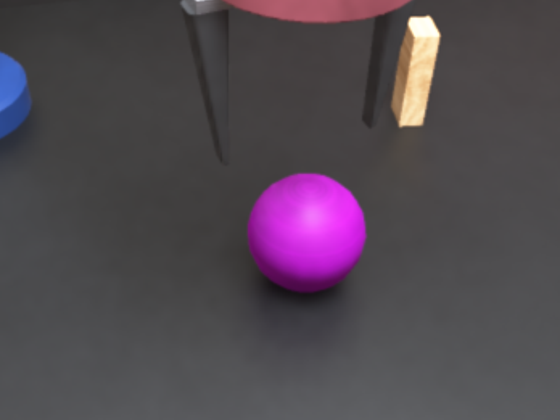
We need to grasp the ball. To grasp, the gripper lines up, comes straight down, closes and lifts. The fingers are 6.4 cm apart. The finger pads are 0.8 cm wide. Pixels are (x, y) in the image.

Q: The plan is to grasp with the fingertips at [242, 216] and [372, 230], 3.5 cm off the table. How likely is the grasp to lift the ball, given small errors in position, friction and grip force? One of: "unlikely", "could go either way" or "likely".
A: likely
